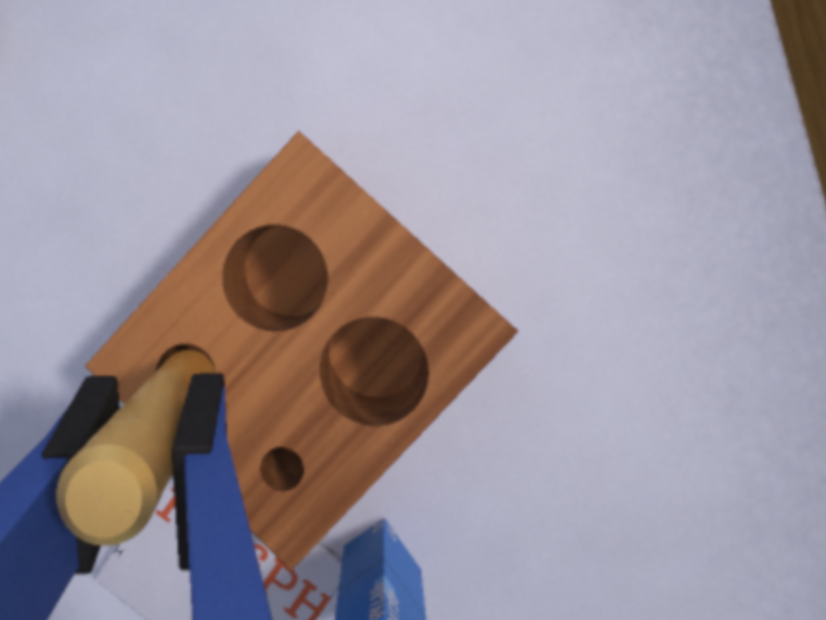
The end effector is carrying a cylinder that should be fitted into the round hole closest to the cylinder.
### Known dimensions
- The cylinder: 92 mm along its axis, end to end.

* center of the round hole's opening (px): (185, 374)
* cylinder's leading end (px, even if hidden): (189, 376)
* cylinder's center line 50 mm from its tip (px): (155, 424)
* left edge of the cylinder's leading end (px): (168, 376)
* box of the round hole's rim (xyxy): [155, 343, 216, 405]
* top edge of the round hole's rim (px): (185, 343)
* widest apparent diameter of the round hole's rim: 63 px
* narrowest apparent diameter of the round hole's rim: 60 px
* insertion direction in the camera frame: [0.11, 0.02, 0.99]
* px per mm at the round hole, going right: 3.6
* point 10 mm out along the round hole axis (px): (175, 382)
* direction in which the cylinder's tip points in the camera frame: [-0.01, 0.04, 1.00]
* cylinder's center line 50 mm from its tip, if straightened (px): (124, 428)
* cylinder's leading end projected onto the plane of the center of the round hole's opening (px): (190, 376)
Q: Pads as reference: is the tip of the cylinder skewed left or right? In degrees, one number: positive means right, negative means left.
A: 0
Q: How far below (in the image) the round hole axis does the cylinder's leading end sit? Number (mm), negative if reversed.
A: 0.4
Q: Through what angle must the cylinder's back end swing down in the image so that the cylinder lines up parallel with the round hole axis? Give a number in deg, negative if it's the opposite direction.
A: 1
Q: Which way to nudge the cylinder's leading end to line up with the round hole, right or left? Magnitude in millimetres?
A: left, 1.3 mm
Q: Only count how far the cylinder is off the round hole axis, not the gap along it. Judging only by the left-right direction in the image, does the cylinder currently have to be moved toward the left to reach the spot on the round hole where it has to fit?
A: Yes
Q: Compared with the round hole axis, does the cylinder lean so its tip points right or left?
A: left
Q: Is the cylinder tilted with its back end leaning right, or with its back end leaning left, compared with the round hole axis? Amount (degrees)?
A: right, 7°
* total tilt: 7°
